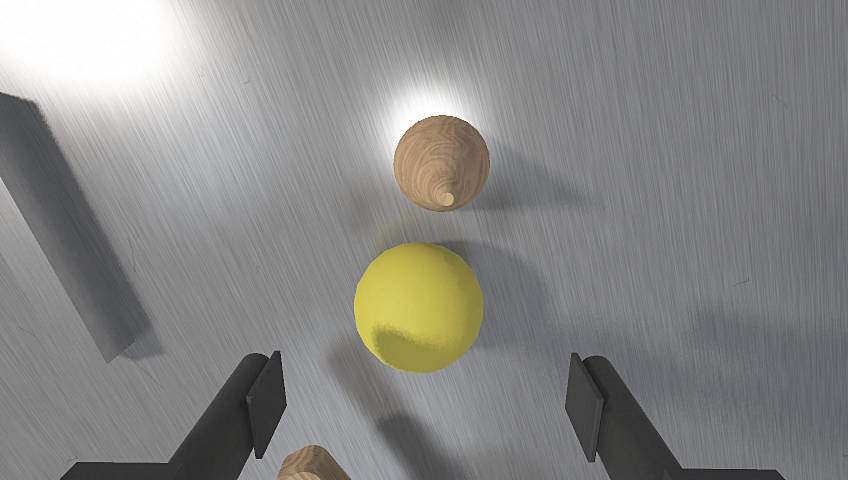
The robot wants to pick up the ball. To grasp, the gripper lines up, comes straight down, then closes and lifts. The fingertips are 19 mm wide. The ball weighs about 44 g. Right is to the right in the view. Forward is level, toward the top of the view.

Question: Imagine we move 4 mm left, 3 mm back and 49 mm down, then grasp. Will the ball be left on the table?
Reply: No.

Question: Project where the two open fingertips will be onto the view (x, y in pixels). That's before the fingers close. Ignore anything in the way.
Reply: (314, 308) and (519, 309)
